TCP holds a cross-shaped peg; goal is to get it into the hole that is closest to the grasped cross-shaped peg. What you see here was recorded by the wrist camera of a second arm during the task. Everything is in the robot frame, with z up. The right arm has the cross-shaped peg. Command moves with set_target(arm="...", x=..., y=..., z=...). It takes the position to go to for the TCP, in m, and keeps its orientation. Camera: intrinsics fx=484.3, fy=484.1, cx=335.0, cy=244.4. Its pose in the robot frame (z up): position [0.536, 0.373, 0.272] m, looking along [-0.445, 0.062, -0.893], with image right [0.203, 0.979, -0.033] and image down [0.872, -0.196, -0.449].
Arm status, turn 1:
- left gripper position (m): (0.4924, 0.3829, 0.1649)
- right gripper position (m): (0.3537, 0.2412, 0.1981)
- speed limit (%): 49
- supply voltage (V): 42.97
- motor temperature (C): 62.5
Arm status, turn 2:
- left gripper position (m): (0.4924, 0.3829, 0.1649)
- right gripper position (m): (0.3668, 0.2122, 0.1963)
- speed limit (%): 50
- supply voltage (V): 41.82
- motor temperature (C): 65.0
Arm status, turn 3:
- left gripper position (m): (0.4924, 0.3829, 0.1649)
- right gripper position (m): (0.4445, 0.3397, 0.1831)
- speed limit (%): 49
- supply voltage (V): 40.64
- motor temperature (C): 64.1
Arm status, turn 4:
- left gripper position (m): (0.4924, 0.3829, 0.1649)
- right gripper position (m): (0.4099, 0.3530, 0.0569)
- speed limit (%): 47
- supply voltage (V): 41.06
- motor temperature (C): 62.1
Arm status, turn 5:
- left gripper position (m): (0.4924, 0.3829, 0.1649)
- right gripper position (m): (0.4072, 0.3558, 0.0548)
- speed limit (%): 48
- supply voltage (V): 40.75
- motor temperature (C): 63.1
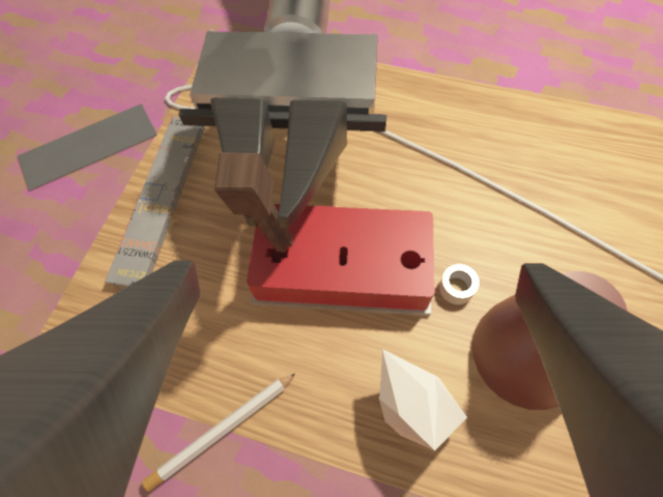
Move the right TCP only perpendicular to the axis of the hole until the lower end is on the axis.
set_target(arm="right", x=0.4097, y=0.3508, z=0.0548)
